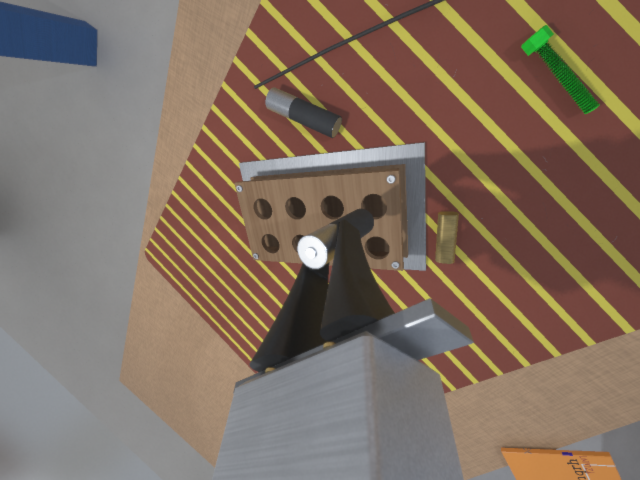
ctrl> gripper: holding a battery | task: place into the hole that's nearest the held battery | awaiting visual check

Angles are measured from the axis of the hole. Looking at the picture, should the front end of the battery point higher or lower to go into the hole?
higher
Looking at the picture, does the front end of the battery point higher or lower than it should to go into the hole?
lower
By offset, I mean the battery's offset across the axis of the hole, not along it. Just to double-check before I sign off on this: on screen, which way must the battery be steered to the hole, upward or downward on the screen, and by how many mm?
Upward, 1.6 mm
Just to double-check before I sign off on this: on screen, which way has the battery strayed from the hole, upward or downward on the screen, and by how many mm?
Downward, 1.6 mm
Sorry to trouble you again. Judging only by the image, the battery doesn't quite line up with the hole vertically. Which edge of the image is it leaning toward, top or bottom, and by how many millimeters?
Bottom, 1.6 mm
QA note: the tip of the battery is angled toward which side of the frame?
Right
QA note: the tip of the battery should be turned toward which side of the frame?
Left
